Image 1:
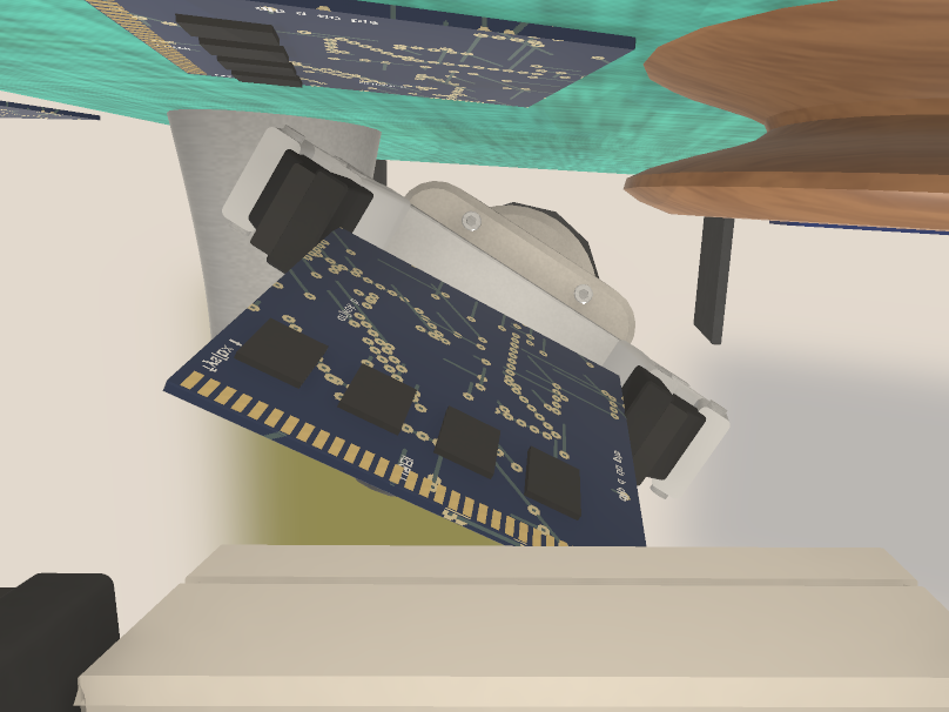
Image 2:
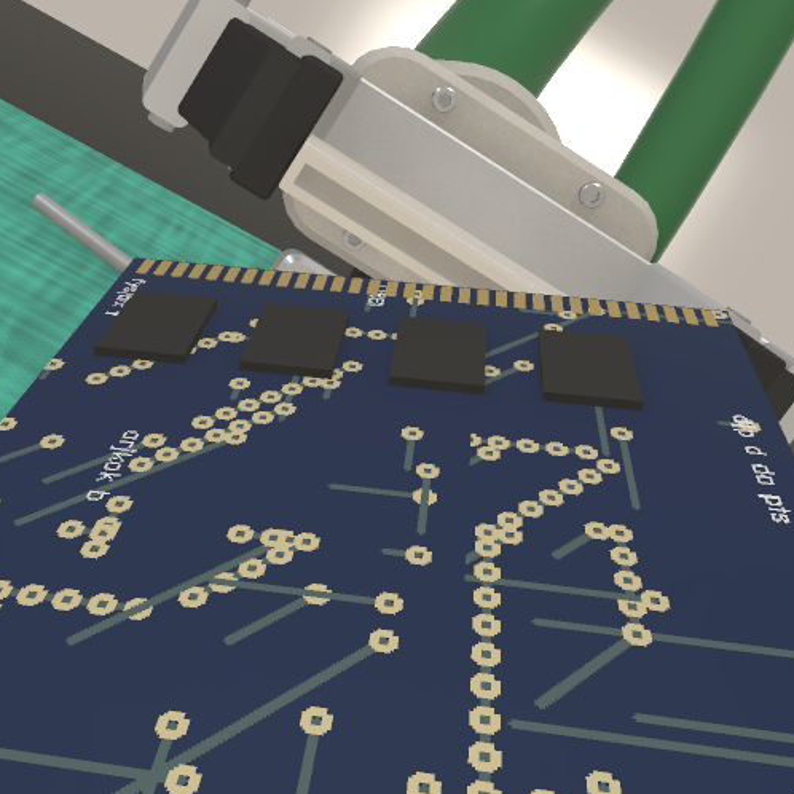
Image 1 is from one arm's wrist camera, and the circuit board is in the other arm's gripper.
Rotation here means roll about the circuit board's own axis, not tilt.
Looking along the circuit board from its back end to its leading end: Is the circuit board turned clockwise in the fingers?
Yes

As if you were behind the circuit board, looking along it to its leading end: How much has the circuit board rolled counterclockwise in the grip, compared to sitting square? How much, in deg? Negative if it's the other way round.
-1.8

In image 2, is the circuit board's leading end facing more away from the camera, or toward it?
Away

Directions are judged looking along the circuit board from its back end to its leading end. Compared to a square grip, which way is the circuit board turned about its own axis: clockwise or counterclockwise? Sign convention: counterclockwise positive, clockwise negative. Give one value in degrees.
-1.8
